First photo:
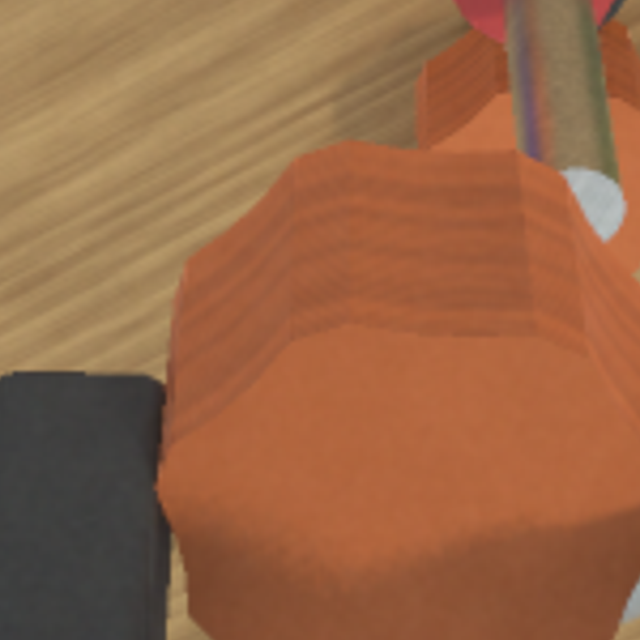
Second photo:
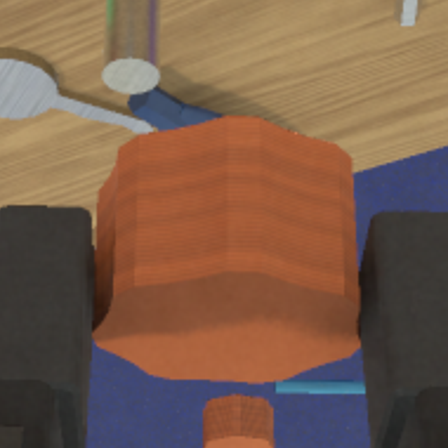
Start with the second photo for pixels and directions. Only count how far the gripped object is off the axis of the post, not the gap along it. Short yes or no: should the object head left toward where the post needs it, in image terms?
Yes
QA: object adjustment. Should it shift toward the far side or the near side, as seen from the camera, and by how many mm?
Near side, 0.8 mm
